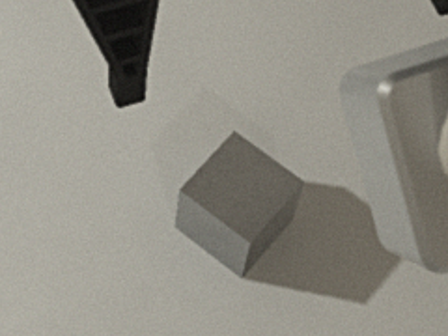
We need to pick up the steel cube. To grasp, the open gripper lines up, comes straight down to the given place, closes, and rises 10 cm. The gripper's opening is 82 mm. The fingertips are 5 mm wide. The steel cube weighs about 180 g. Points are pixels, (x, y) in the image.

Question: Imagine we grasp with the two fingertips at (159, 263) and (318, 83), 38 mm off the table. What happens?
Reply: The fingers miss it, and close on air.
